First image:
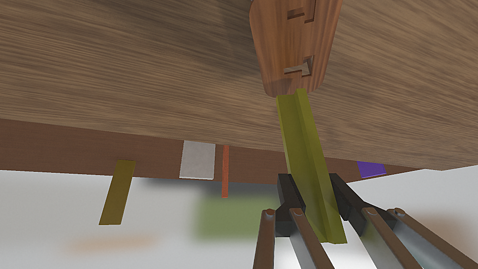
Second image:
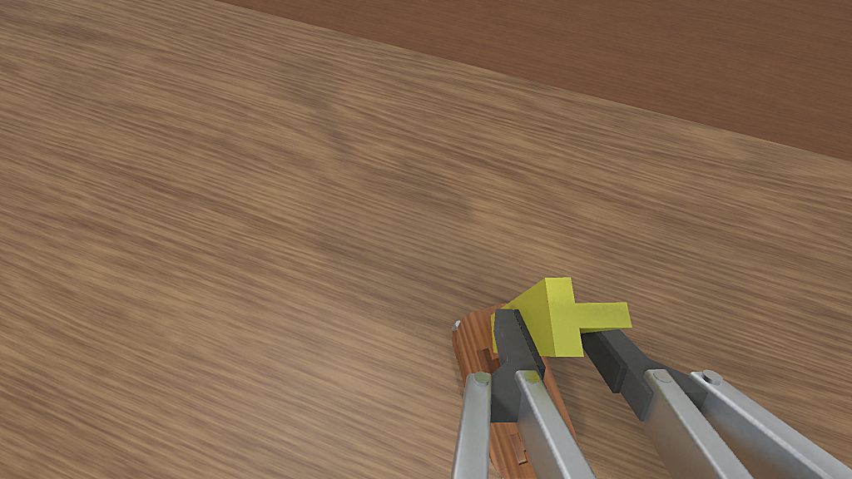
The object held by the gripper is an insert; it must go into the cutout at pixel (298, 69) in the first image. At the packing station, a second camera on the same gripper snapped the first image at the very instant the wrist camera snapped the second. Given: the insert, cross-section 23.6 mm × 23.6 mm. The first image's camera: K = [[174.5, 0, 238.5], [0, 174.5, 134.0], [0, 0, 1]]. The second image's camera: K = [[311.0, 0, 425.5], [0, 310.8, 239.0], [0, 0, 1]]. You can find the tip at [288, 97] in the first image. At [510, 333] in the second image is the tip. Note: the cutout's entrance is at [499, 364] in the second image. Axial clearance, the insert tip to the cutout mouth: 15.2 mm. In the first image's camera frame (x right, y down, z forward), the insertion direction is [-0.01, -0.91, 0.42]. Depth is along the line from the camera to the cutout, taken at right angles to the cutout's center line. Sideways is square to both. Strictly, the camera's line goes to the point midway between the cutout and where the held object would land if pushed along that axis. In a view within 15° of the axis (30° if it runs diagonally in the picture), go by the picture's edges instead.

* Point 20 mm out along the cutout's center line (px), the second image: [506, 365]
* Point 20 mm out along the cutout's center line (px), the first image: [301, 87]
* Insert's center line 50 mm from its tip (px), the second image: [530, 328]
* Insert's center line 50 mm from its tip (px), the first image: [299, 146]
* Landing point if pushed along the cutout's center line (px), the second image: [504, 334]
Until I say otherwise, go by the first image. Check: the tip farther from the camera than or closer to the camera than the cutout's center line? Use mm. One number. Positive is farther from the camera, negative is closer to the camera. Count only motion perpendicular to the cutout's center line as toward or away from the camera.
16
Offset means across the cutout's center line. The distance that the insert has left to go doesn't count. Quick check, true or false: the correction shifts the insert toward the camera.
True
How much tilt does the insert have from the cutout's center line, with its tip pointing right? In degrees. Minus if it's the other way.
-2.7
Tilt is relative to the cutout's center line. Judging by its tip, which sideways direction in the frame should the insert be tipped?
Right
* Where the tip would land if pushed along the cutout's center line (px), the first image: [286, 84]
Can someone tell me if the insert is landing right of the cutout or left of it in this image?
It's landing left of it.
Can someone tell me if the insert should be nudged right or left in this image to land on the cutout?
It should be nudged right.
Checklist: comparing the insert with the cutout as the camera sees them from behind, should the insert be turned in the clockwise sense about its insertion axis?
No
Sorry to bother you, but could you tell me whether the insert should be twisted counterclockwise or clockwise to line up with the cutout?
Counterclockwise
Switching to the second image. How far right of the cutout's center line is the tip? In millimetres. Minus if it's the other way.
5
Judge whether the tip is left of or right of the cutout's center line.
Right
